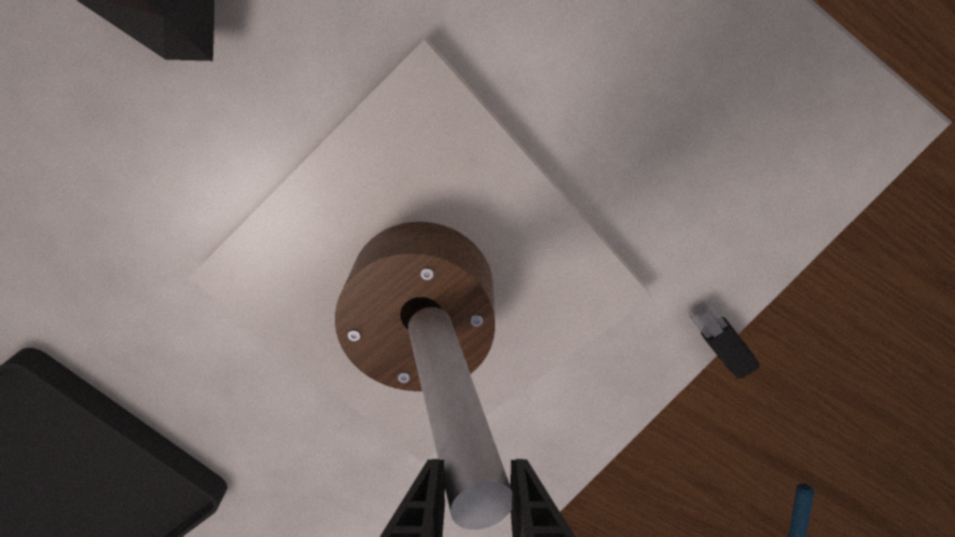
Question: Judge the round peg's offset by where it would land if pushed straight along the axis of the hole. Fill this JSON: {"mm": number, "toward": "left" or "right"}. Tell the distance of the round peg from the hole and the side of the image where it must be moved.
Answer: {"mm": 4.0, "toward": "left"}
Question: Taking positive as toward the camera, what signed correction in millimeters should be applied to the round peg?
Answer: +2.1 mm
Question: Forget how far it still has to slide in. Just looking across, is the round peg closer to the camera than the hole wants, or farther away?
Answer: farther away
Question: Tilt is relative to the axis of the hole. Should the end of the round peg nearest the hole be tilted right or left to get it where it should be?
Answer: right
